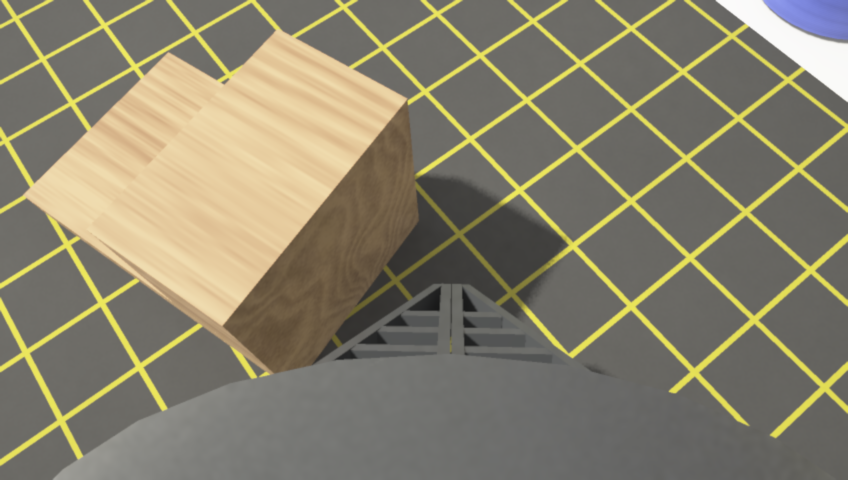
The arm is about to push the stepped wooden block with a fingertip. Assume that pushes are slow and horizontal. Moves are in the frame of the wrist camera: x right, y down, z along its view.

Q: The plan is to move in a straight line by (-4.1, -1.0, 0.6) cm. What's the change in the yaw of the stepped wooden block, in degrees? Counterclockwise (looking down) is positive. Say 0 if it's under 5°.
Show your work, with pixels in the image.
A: The push goes from (451, 312) to (223, 256).
In the image, it goes mostly left.
The center of mass is at (251, 209). Projected to the push's height, it's at (229, 172).
The push's line passes below the center of mass.
Pushing left, below the center of mass, turns it clockwise.
Answer: -18
